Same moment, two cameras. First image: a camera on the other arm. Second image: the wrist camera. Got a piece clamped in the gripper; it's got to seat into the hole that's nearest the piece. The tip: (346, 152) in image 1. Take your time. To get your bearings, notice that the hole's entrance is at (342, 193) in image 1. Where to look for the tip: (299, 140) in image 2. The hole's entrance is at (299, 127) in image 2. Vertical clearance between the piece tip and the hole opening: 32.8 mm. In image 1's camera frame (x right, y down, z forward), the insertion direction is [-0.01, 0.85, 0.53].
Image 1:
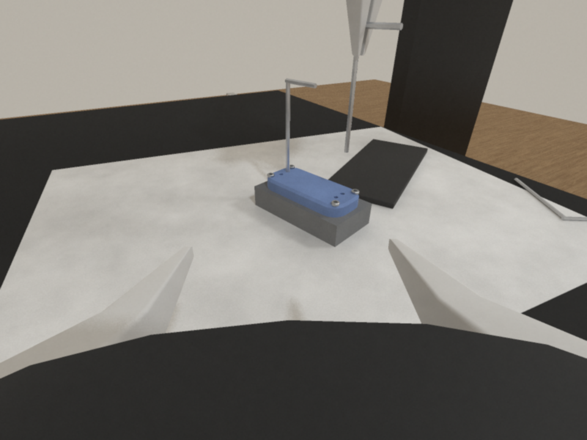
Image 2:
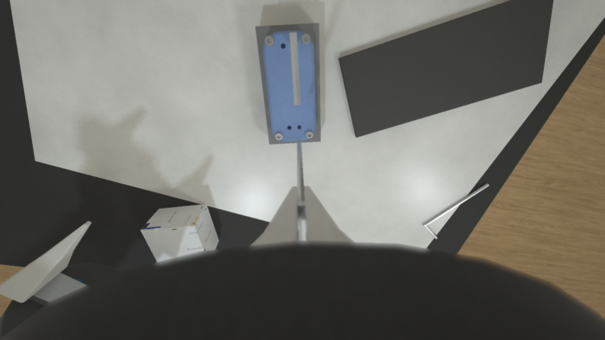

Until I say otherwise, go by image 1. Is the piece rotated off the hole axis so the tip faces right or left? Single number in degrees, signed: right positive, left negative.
0
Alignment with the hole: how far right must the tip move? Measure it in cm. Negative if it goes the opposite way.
0.02
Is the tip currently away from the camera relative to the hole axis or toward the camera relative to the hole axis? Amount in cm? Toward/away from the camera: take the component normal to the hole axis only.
0.04 cm toward
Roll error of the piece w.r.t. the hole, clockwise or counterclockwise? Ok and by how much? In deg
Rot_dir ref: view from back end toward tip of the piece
Can't tell exactly from this view: somewhere between 33° clockwise and 23° counterclockwise. A closer look or another angle would help.
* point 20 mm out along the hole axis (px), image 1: (344, 168)
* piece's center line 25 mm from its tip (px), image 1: (350, 115)
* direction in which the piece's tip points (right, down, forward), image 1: [-0.01, 0.85, 0.53]
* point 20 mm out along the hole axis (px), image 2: (299, 134)
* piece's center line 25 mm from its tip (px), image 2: (299, 155)
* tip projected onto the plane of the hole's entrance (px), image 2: (298, 127)
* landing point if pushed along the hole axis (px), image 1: (342, 193)
